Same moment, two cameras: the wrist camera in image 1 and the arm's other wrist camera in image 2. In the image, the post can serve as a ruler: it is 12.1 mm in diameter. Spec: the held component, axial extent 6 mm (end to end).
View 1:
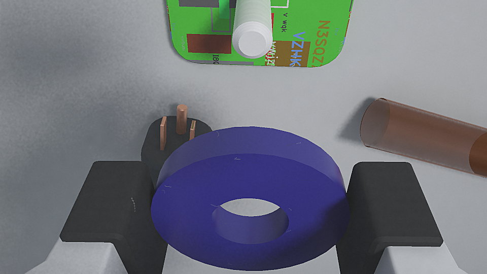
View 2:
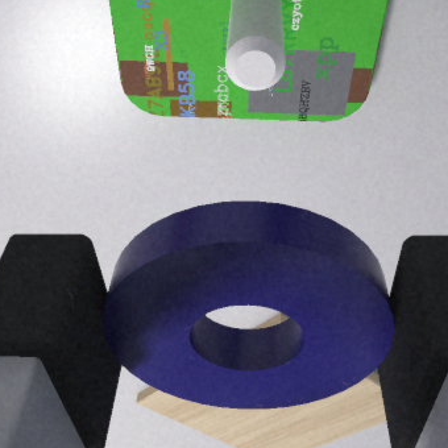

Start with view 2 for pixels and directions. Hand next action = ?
It's lined up and straight, so slide it straight on.
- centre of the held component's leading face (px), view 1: (250, 194)
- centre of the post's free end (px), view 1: (252, 44)
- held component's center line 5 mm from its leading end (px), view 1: (249, 218)
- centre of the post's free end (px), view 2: (255, 69)
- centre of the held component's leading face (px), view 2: (247, 297)
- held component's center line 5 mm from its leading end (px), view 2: (247, 333)
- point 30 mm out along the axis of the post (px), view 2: (253, 165)
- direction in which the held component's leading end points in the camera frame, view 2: [0.03, -0.67, 0.74]
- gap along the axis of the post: 55.7 mm
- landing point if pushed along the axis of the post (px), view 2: (252, 69)
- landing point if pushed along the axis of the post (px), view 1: (253, 44)
